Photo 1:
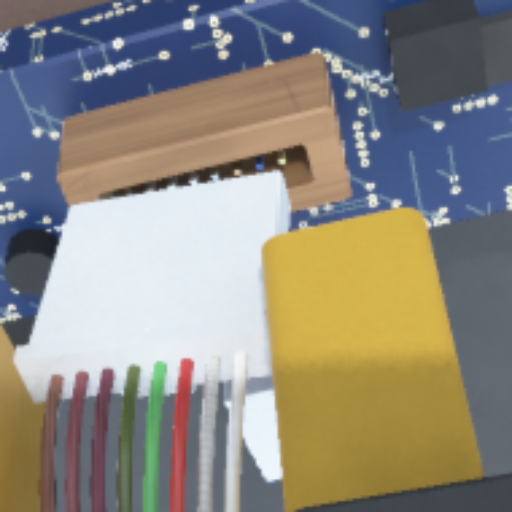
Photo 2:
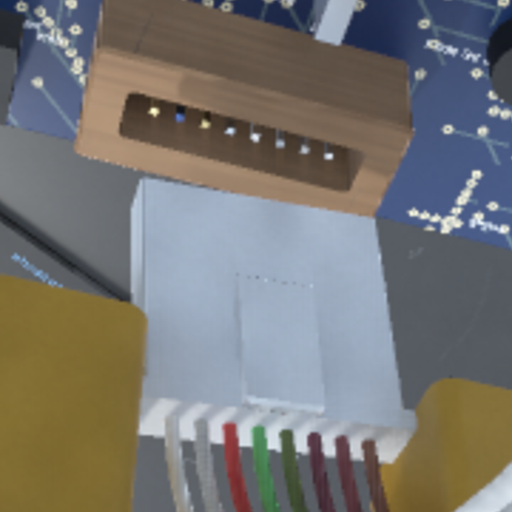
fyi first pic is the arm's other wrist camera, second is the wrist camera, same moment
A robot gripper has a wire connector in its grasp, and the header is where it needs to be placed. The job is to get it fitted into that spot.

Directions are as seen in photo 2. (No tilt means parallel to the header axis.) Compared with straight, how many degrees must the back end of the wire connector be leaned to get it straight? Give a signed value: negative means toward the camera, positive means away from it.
-5°

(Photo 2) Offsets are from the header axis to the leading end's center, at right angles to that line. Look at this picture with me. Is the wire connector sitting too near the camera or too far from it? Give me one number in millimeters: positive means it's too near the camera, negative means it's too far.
-3 mm

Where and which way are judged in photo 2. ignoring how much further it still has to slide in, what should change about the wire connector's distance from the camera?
make it closer

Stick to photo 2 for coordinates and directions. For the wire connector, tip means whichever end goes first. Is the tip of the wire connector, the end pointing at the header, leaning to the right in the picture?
No

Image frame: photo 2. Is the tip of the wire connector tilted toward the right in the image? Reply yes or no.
no

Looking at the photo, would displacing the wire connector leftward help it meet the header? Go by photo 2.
Yes

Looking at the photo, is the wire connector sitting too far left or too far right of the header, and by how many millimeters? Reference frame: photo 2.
Too far right, 1 mm

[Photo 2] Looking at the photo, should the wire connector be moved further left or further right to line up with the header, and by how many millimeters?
Further left, 1 mm
